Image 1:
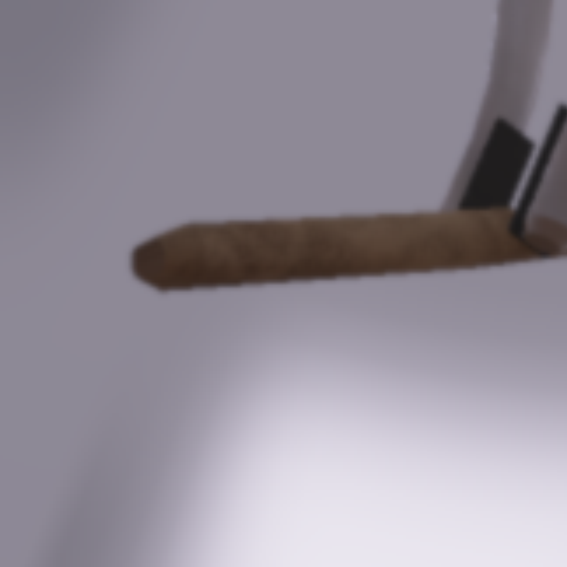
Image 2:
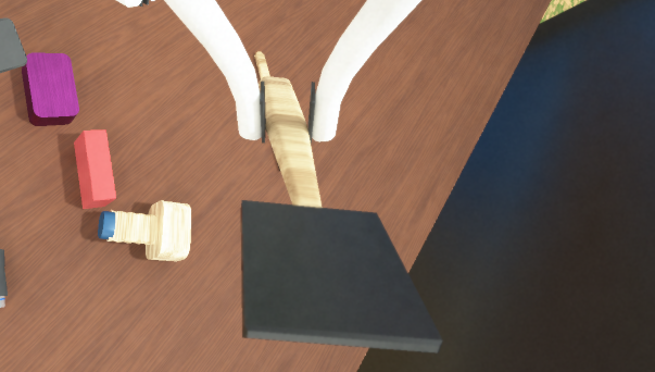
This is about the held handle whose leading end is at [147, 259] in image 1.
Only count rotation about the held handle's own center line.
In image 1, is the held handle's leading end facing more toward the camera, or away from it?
Toward
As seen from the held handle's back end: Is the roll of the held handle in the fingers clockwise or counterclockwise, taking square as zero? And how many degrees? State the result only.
Clockwise, 7 deg
